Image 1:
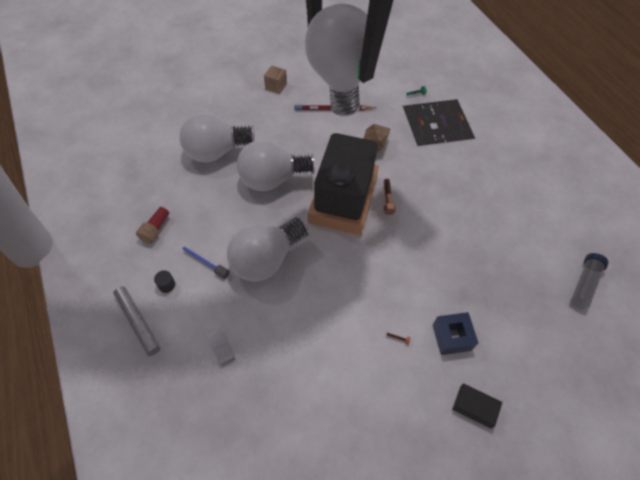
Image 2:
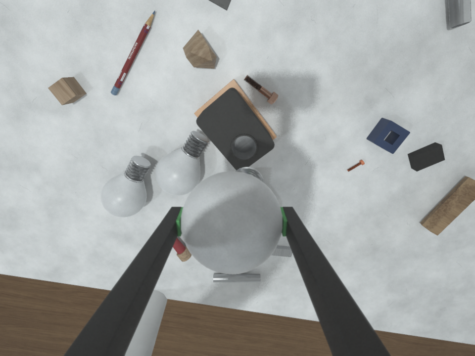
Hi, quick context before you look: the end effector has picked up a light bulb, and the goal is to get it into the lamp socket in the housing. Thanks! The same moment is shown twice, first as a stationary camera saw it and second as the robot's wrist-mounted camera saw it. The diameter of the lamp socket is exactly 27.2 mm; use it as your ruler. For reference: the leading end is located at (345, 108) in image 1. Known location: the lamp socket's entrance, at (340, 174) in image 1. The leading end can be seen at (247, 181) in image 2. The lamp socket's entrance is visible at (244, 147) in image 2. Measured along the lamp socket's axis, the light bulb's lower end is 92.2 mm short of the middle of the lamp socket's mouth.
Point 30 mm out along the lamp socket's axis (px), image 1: (341, 155)
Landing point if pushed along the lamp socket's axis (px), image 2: (244, 148)
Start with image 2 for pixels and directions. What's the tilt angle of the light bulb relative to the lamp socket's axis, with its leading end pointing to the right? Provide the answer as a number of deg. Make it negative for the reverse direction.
+11
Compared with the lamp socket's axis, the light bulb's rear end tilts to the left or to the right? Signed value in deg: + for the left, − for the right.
+11
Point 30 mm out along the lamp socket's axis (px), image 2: (244, 156)
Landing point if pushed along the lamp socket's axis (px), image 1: (340, 174)
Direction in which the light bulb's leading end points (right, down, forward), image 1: [0.10, 0.65, 0.76]
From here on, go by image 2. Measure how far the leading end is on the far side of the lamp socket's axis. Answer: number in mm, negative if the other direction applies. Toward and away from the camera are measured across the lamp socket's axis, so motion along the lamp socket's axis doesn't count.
+0.3
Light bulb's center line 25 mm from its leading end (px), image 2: (242, 195)
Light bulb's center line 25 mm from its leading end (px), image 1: (343, 83)
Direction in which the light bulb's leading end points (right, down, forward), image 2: [0.20, -0.38, 0.91]
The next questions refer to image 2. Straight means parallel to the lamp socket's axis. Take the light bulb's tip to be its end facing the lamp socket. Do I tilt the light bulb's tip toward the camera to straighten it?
Yes.
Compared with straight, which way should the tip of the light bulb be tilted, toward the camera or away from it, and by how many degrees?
Toward the camera, 2°
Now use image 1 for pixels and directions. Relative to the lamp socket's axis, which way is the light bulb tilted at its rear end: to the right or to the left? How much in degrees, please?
7° left
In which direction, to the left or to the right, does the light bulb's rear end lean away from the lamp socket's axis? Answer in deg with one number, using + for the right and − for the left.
-7
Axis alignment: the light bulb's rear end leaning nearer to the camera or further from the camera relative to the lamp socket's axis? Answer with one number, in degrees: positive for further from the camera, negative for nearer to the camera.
+9
